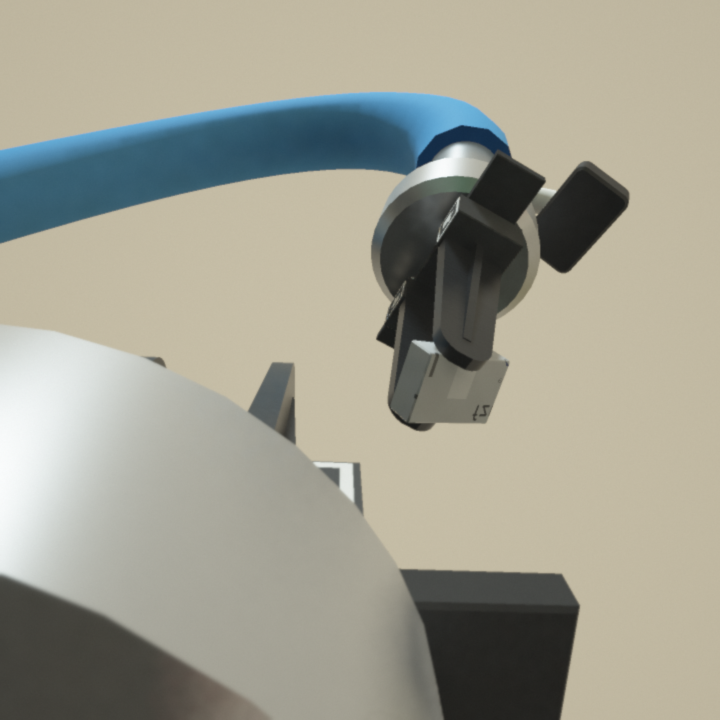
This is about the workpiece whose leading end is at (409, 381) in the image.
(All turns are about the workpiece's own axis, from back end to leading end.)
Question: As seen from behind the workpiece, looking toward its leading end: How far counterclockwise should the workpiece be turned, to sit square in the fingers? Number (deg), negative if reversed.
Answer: 22.8
